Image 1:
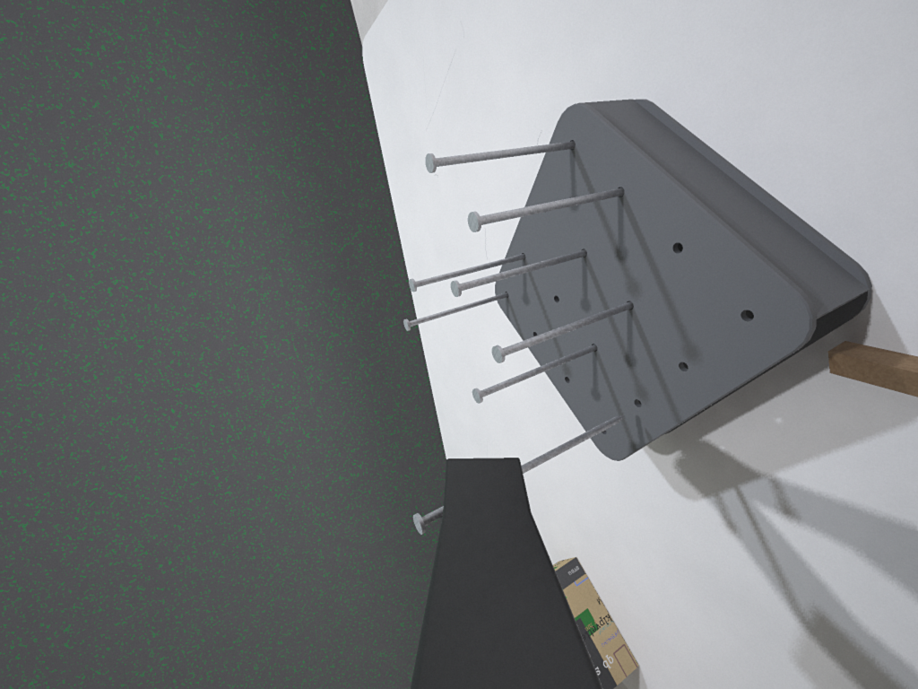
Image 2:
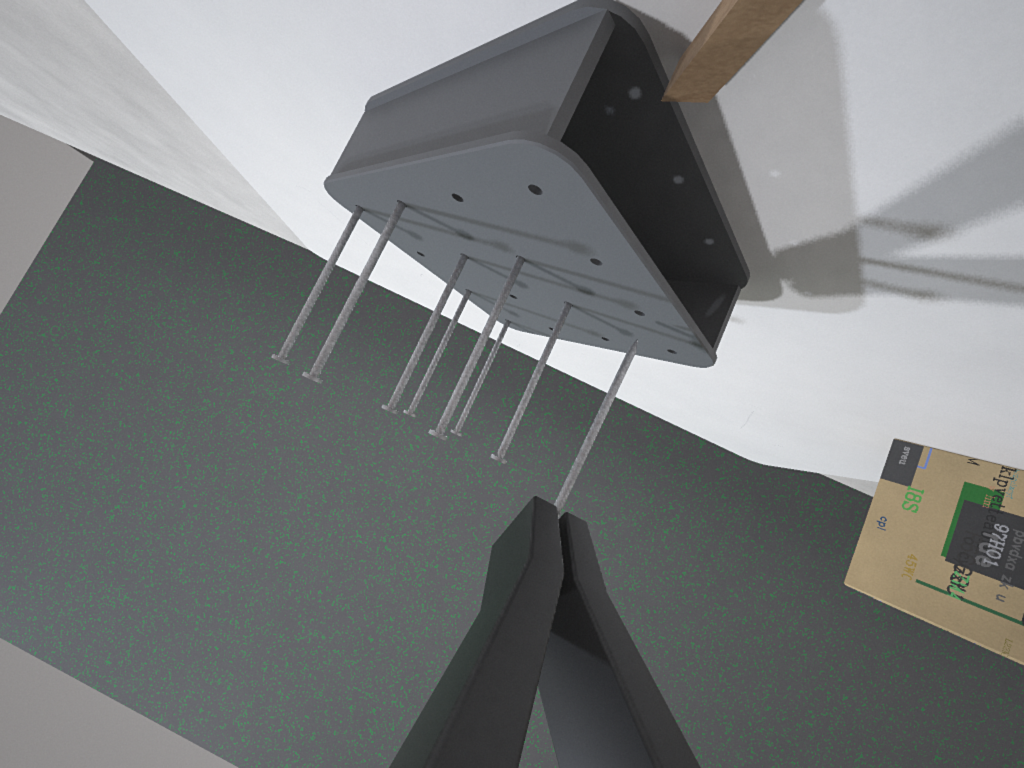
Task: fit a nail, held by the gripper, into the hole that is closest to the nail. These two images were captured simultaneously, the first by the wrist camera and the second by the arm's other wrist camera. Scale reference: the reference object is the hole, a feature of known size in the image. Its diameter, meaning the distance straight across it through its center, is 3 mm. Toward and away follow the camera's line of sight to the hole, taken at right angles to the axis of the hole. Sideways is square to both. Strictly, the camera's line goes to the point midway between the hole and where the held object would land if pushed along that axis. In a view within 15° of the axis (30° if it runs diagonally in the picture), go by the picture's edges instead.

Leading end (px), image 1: (623, 416)
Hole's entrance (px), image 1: (637, 403)
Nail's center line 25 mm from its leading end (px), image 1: (571, 443)
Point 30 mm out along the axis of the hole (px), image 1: (572, 437)
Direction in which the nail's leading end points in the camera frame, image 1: [0.84, -0.26, 0.48]
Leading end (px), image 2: (637, 339)
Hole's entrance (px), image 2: (639, 313)
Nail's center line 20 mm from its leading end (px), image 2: (606, 405)
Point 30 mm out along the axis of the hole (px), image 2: (595, 415)
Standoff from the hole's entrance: 7 mm
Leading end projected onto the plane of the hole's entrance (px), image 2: (646, 317)
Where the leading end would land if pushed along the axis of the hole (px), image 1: (637, 409)
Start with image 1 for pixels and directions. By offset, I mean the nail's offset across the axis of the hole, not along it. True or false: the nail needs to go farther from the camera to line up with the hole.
False
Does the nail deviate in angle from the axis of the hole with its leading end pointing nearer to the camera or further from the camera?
Further
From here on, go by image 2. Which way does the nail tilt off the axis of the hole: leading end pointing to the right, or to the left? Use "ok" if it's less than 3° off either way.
ok
